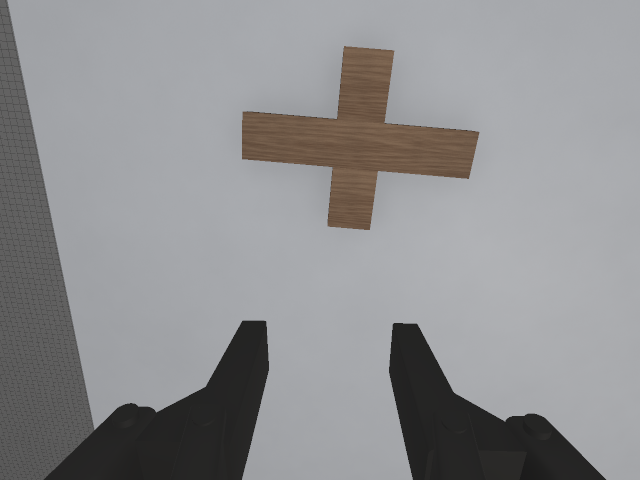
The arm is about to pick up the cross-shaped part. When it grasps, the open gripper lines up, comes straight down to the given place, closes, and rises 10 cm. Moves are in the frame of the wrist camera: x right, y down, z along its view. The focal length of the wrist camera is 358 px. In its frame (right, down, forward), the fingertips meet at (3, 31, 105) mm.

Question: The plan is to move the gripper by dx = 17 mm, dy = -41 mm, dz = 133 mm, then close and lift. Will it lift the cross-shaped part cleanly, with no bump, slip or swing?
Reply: Yes

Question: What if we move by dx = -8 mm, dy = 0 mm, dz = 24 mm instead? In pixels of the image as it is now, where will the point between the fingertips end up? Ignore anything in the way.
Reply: (304, 327)

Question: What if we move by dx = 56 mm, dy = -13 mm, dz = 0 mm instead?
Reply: (520, 301)
